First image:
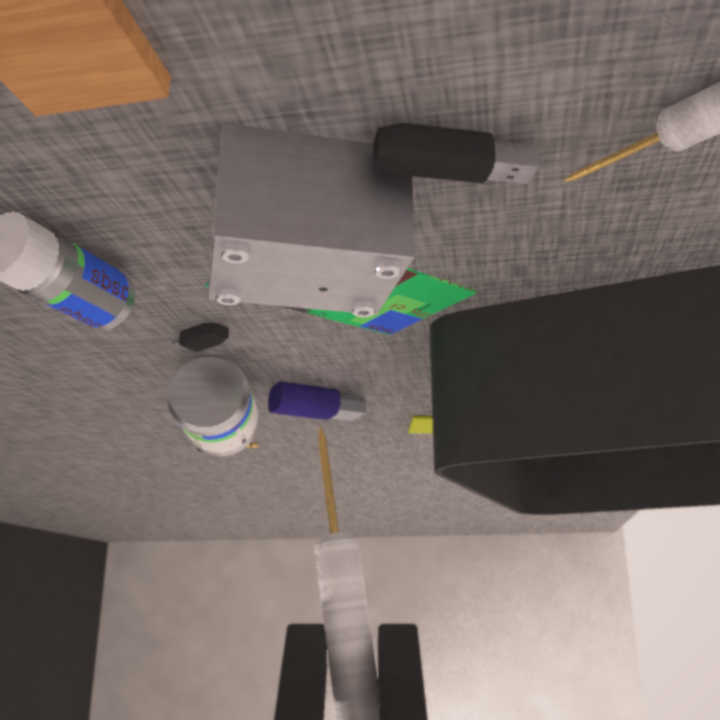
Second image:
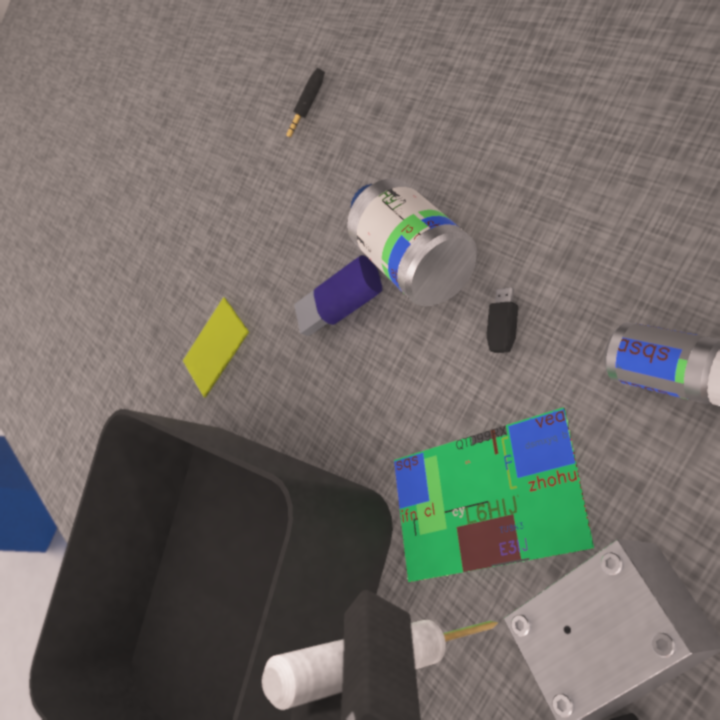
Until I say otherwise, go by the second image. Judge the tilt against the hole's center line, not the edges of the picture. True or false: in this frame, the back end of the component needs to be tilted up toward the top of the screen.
True
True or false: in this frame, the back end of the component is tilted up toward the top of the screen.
False
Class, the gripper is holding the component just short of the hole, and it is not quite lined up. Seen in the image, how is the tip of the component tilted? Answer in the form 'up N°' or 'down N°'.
up 7°
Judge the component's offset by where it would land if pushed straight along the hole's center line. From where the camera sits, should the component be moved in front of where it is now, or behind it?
in front
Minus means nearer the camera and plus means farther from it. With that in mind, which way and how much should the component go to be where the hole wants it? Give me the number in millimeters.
-2.2 mm
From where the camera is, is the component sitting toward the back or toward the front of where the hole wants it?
back
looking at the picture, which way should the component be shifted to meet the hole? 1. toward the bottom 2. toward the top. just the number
1
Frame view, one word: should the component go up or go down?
down
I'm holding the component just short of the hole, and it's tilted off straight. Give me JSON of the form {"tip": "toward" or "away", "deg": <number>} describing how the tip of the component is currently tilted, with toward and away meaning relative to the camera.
{"tip": "toward", "deg": 5}
